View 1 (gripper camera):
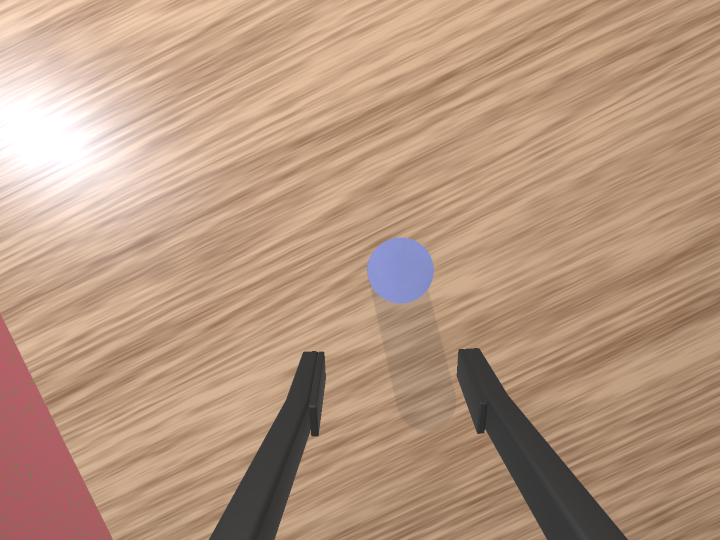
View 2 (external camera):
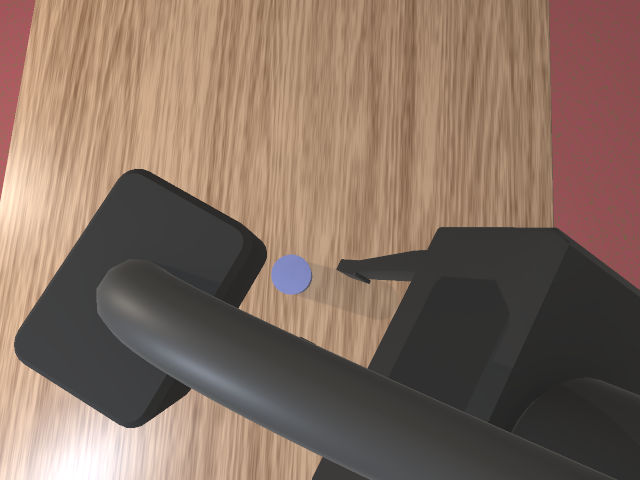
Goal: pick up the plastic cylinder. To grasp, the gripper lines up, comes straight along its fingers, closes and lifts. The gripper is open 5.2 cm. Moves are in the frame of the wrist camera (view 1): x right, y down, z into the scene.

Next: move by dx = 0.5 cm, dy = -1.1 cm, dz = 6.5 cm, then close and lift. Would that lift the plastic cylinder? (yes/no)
no

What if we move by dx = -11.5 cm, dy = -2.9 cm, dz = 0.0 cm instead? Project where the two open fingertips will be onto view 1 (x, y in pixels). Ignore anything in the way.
(33, 291) and (164, 288)

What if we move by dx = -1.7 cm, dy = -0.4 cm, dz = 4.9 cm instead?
(299, 336) and (401, 334)
